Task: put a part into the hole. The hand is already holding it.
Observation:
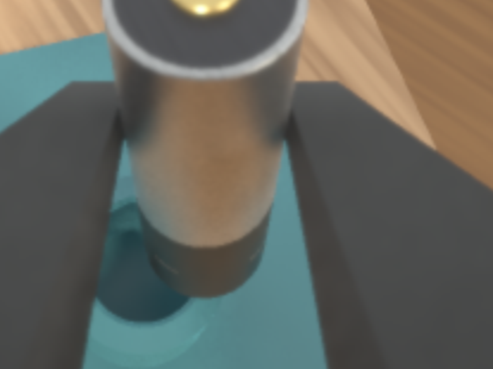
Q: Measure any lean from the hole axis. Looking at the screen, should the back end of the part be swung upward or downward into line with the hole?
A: downward
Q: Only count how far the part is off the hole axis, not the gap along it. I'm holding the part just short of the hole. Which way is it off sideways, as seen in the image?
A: Right.
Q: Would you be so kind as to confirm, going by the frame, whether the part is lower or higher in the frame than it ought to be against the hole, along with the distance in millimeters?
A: Higher, 1.7 mm
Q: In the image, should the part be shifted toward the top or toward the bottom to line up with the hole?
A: Toward the bottom
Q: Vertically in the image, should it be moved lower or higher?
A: Lower
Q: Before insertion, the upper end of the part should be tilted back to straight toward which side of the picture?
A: Right
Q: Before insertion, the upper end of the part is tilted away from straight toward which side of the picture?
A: Left
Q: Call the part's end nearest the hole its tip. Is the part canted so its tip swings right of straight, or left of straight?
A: Right
